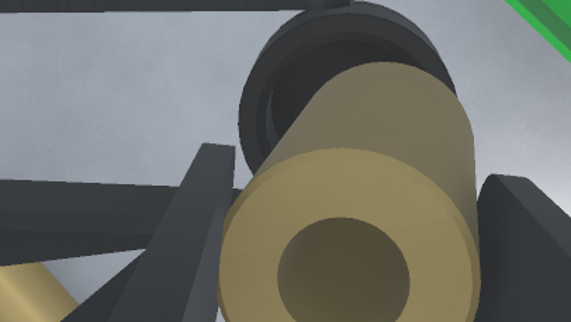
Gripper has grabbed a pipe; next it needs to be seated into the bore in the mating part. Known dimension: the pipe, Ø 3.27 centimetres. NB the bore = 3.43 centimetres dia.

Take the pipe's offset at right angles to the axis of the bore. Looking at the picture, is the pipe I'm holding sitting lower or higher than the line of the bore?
higher
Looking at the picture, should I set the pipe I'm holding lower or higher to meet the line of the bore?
lower
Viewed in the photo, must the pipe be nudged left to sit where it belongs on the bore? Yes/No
Yes
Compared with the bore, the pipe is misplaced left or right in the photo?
Right
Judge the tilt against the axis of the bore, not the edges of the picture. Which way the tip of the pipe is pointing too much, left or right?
It points too much to the right.
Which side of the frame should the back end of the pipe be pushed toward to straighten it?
Right
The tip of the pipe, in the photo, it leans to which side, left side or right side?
right
